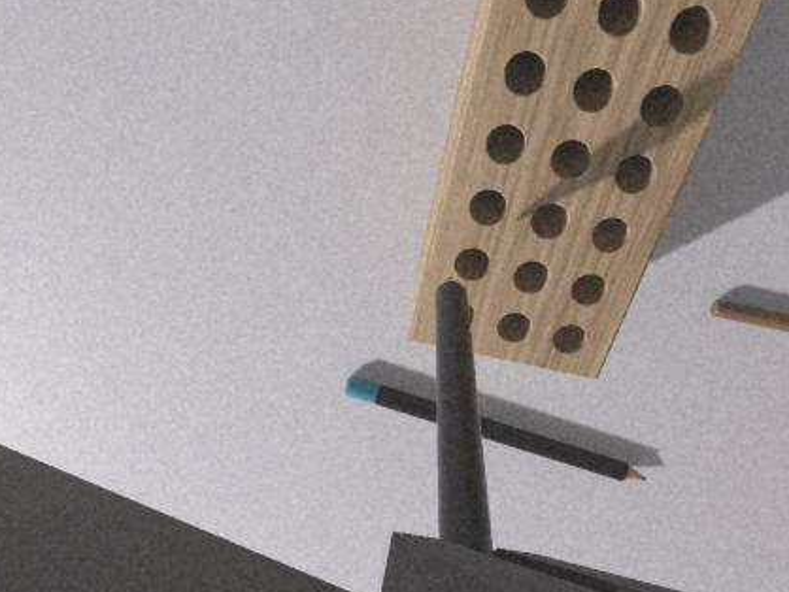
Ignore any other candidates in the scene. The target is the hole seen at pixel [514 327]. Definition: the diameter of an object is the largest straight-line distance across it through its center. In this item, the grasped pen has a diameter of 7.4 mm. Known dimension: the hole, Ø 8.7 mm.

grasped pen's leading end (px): (450, 278)
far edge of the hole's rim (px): (514, 341)
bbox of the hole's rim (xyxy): [497, 313, 531, 341]
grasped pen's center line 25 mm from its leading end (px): (453, 327)
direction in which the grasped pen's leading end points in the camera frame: [0.01, -0.56, 0.83]
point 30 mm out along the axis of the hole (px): (520, 396)
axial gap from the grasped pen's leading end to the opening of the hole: 9.0 mm
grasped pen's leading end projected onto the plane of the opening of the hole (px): (451, 261)
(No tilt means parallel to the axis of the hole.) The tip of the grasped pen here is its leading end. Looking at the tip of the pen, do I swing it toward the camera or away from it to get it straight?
Toward
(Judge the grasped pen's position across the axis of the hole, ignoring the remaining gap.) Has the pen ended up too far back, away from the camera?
No
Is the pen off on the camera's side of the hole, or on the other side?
the camera's side
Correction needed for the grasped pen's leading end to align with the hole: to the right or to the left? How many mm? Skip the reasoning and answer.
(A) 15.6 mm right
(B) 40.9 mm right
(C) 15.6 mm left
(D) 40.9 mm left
A
